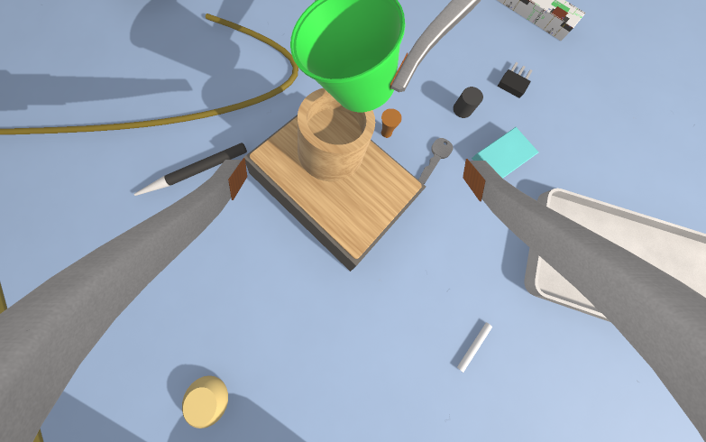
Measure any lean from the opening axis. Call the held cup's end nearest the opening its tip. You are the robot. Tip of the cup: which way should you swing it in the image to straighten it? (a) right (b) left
b

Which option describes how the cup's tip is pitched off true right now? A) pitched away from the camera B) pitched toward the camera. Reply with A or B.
A

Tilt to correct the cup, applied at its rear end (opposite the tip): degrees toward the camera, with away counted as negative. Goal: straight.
-8°

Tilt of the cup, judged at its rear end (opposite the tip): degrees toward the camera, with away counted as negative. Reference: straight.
8°

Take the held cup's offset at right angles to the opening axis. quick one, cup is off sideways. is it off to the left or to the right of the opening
to the right

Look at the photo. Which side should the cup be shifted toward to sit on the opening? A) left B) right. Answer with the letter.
A

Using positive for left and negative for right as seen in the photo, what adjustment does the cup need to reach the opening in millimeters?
+13.5 mm

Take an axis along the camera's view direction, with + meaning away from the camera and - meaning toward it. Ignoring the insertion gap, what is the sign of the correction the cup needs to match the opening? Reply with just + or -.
-

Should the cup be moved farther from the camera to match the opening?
No

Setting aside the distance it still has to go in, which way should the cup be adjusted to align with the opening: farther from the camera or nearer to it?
Nearer
